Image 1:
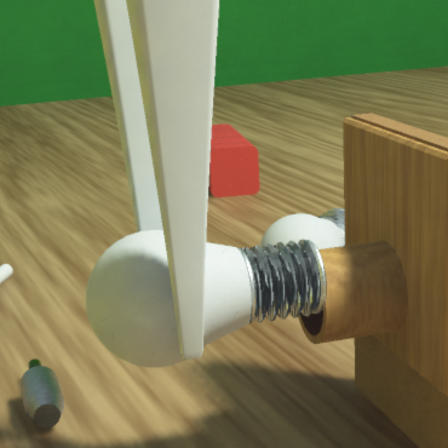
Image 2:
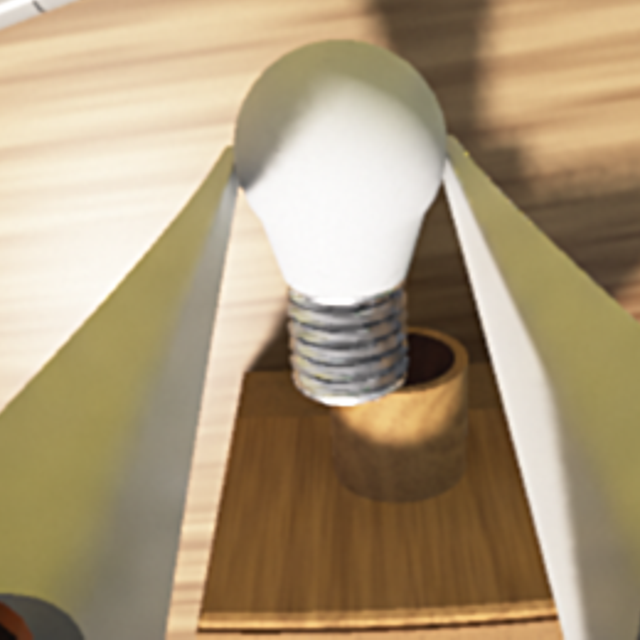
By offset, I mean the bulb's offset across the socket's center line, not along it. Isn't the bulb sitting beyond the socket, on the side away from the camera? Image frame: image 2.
No
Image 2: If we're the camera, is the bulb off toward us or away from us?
toward us
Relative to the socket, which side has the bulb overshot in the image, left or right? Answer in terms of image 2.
Left
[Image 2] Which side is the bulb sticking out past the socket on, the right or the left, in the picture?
left
